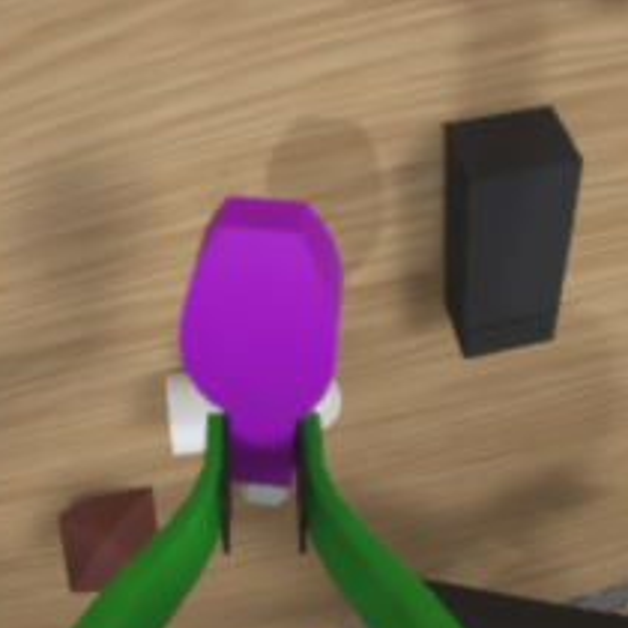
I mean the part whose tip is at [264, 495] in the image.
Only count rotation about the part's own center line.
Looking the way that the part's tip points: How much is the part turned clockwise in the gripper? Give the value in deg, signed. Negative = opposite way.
8

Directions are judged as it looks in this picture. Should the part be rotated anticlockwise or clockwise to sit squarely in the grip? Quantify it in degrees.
8° anticlockwise
